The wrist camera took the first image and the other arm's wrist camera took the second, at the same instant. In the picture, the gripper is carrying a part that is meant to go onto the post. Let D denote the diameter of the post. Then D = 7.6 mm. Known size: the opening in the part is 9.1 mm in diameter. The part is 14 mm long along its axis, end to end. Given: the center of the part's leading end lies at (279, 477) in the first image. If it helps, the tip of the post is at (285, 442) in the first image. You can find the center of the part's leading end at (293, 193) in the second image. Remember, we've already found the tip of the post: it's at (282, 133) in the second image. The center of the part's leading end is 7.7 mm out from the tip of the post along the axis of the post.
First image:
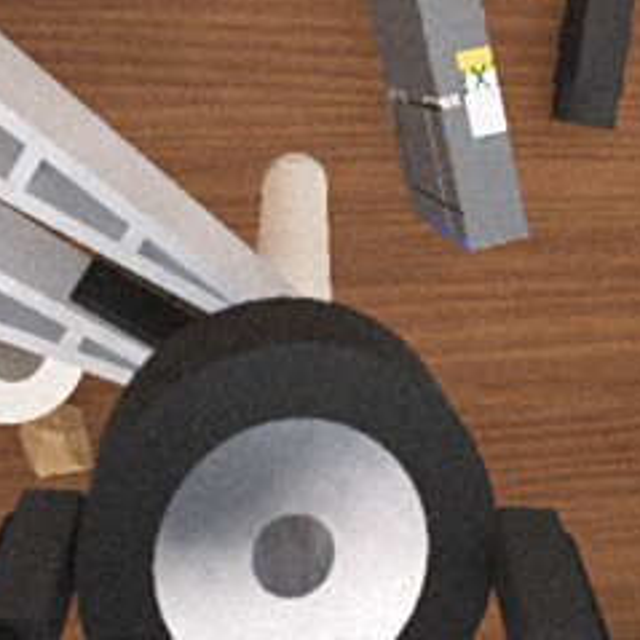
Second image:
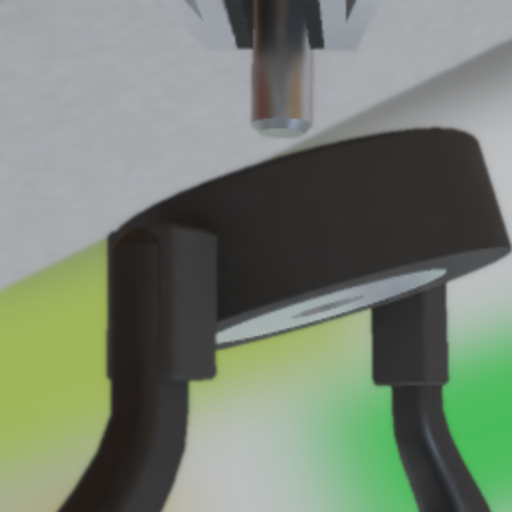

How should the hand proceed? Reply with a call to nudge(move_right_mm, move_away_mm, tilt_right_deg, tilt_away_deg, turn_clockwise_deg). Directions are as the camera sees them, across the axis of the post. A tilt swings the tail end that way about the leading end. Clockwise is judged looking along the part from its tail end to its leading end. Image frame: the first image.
nudge(0.7, 2.1, -8, 15, 0)
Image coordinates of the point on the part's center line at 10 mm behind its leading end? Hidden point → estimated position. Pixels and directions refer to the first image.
(288, 530)
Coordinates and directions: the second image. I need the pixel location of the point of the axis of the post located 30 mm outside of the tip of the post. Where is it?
(280, 382)
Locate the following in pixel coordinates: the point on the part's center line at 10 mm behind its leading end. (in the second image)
(317, 273)
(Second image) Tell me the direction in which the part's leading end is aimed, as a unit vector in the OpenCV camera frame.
[-0.29, -0.95, 0.11]
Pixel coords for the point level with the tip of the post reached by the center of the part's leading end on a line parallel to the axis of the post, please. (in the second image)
(294, 130)
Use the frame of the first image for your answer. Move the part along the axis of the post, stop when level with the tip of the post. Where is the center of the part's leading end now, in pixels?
(281, 429)
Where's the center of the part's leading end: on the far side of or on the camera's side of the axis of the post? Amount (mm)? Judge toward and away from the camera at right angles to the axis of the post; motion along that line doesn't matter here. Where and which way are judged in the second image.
camera's side, 1.7 mm
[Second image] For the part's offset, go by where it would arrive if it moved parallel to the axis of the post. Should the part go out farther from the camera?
Yes
